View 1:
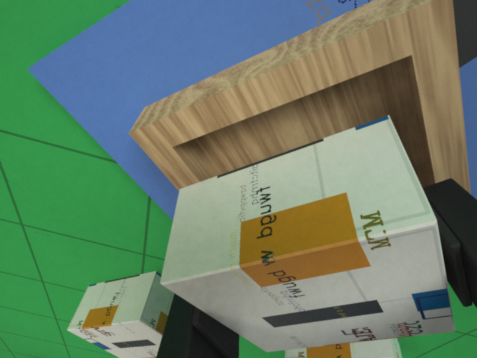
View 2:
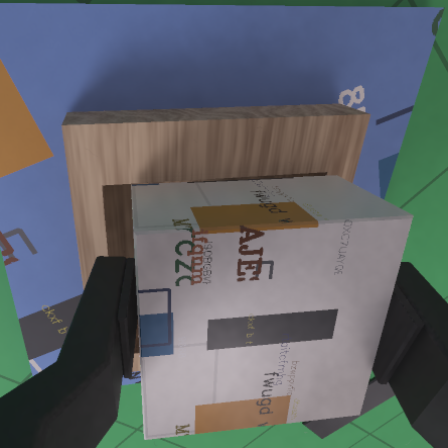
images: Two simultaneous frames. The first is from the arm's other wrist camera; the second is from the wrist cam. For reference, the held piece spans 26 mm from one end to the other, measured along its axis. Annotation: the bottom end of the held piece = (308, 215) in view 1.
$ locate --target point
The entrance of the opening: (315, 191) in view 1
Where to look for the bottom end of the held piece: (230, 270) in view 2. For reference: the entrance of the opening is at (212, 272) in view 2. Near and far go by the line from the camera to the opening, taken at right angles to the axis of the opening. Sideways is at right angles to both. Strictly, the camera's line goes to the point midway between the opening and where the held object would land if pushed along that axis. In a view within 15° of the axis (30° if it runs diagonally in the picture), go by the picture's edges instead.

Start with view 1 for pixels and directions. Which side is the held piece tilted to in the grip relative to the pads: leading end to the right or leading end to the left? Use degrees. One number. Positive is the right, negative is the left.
+7.3
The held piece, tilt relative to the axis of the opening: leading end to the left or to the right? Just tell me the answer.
left
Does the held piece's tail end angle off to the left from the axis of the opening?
no
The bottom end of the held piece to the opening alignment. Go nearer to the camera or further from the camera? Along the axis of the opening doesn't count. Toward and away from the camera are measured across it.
nearer
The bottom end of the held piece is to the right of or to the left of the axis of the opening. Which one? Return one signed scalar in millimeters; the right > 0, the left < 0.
-2.1
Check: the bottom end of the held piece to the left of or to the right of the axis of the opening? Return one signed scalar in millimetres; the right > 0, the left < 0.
-2.1
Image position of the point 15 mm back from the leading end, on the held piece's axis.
(315, 265)
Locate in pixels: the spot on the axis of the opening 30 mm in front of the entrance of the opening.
(322, 294)
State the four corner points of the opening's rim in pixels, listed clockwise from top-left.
(172, 147), (411, 54), (444, 231), (264, 263)
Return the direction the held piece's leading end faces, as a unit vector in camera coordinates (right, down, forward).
[0.04, -0.74, 0.68]
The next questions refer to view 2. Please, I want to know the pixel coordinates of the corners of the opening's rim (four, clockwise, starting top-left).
(101, 185), (327, 172), (290, 333), (116, 355)
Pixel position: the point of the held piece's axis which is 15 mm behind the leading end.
(248, 305)
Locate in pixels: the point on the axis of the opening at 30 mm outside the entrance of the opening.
(251, 361)
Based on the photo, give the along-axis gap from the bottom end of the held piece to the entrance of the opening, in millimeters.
4.5
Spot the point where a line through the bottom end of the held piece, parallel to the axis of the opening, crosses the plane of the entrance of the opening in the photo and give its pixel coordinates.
(225, 260)
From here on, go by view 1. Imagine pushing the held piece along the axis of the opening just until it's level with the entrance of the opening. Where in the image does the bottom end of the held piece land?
(308, 203)
